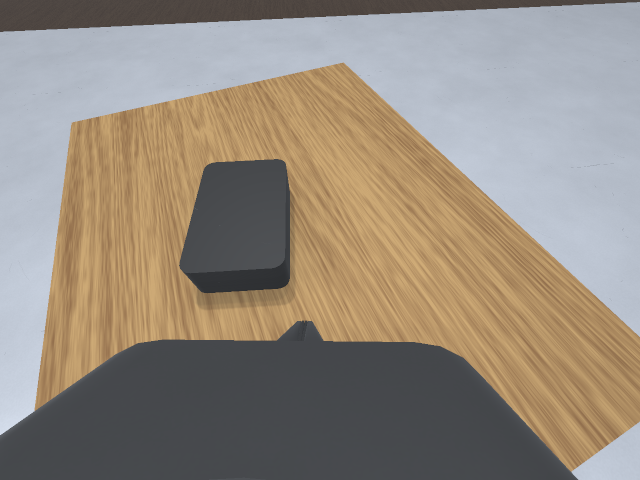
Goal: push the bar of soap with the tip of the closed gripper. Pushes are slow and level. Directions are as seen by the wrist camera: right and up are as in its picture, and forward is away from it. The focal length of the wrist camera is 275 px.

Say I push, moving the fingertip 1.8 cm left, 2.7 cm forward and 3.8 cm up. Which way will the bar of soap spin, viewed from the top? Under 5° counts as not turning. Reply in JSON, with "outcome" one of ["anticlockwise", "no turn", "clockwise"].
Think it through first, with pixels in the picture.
The push goes from (304, 325) to (278, 248).
In the picture, it goes mostly up.
The center of mass is at (244, 220). Projected to the push's height, it's at (247, 228).
The push's line passes right of the center of mass.
Pushing up, right of the center of mass, turns it counterclockwise.
Answer: {"outcome": "anticlockwise"}
